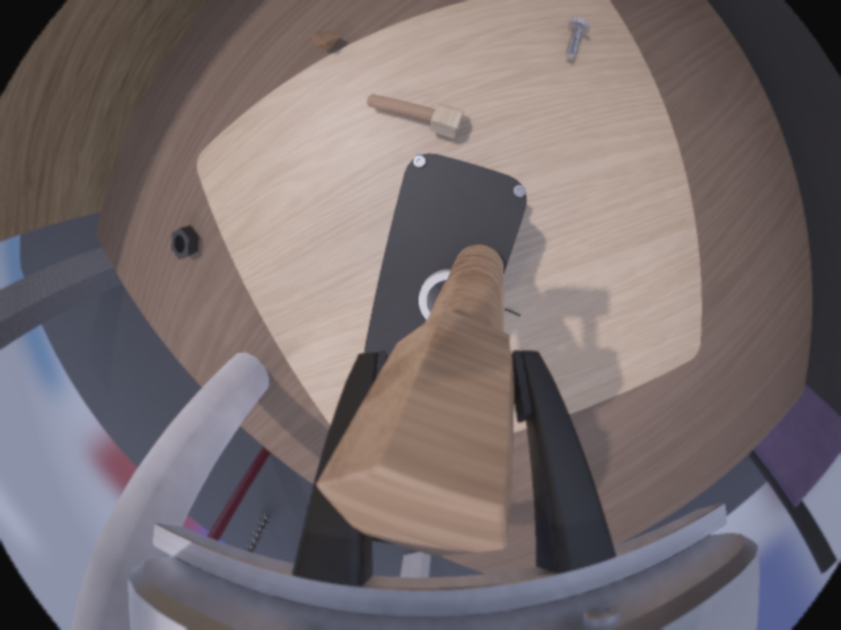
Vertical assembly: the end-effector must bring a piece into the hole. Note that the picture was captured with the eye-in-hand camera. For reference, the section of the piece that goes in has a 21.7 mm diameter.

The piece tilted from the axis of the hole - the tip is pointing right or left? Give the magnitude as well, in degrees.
9 degrees right

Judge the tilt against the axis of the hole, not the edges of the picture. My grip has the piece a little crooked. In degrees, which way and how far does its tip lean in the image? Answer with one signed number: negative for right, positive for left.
-9°

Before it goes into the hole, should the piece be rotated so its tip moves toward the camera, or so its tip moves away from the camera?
It should be rotated so its tip moves away from the camera.

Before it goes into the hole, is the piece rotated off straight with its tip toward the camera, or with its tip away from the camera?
It's rotated with its tip toward the camera.

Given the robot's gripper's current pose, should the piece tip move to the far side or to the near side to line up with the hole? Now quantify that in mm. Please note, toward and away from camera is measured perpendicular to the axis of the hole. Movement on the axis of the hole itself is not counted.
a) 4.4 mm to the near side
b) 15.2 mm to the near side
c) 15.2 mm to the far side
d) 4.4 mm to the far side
c
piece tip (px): (479, 268)
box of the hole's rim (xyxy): [426, 279, 472, 323]
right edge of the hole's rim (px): (472, 299)
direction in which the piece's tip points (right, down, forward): [0.23, -0.46, 0.86]
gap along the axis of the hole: 3.3 mm
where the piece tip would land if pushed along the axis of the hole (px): (478, 266)
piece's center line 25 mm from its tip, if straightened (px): (484, 283)
